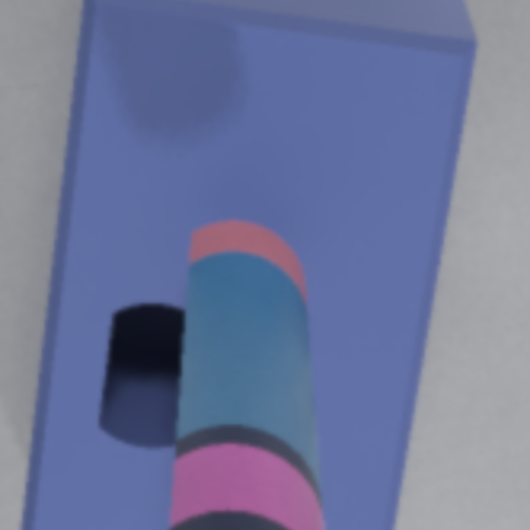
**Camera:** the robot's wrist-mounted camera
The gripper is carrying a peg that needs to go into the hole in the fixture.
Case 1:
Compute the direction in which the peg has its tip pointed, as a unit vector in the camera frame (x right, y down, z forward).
[-0.01, -0.34, 0.94]

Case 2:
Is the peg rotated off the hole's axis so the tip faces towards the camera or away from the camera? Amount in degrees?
Away, 2°

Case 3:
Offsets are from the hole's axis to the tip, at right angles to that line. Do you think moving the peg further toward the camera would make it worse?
Yes

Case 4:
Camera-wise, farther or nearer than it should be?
Nearer

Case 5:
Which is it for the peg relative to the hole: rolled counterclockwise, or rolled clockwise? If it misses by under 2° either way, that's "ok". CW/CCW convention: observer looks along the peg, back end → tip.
Counterclockwise

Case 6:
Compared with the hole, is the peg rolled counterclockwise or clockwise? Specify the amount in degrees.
Counterclockwise, 8°

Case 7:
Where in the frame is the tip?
(233,291)

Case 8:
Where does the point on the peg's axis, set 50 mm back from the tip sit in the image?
(230,503)

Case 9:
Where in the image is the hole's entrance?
(152,376)

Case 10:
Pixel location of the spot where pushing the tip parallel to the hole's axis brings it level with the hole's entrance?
(234,258)
